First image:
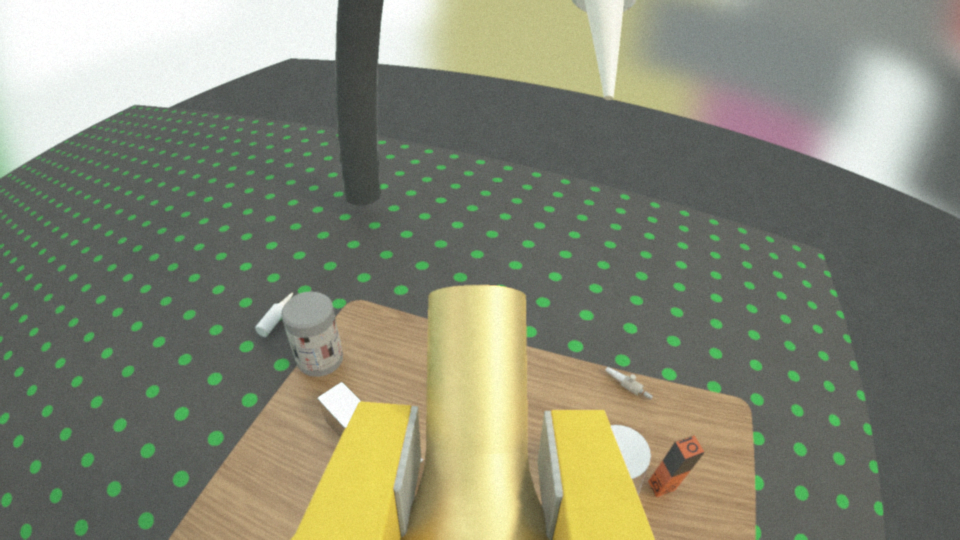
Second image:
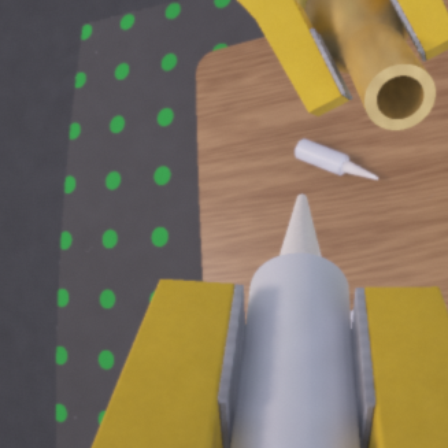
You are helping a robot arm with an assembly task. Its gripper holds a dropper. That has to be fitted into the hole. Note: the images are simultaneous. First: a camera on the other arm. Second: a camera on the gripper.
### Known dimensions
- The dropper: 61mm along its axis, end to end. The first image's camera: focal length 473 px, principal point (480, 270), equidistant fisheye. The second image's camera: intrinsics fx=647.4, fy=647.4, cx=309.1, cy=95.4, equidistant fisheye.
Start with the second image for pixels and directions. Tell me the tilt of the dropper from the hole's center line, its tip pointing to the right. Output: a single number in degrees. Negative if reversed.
6
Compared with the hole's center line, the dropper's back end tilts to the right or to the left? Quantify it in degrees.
6° left
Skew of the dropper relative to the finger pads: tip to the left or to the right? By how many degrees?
0°
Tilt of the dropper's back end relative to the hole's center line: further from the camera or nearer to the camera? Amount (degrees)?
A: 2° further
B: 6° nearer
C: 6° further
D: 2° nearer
B
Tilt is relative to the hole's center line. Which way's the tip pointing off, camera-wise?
Away from the camera.
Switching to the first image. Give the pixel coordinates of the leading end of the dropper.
(608, 97)
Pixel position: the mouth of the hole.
(477, 297)
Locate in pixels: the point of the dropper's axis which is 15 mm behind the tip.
(606, 34)
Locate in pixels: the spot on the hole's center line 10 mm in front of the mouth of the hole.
(477, 243)
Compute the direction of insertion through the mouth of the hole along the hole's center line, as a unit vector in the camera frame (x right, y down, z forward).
[0.00, 0.96, -0.28]
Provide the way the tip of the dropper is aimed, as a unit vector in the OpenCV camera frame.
[-0.08, 0.98, -0.16]
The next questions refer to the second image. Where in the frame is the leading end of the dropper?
(302, 198)
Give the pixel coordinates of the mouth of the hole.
(400, 97)
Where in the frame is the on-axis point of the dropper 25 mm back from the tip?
(299, 287)
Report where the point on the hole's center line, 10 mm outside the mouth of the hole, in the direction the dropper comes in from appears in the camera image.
(412, 118)
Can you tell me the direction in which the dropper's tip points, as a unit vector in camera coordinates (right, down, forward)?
[0.00, -0.38, 0.92]
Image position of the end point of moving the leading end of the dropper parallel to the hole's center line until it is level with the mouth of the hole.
(283, 108)
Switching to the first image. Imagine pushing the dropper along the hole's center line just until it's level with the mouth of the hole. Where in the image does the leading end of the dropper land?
(631, 279)
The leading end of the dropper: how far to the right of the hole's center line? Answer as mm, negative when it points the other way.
25.5
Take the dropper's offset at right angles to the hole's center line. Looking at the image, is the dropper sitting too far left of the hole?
No
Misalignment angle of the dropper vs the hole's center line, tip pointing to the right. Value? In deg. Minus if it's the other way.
-6
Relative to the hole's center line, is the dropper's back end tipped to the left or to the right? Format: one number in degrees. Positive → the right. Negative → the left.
6
